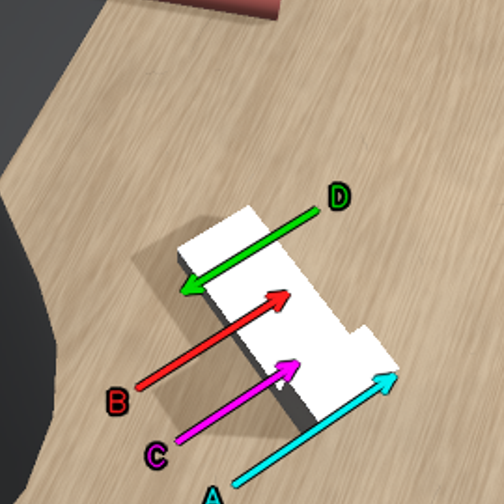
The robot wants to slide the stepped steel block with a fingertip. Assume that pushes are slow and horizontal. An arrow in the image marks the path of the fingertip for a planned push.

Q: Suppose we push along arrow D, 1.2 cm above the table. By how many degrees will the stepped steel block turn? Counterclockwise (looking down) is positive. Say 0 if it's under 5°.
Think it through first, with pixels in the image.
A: The push goes from (315, 210) to (184, 291).
In the image, it goes mostly left.
The center of mass is at (290, 332).
The push's line passes above the center of mass.
Pushing left, above the center of mass, turns it counterclockwise.
Answer: 42
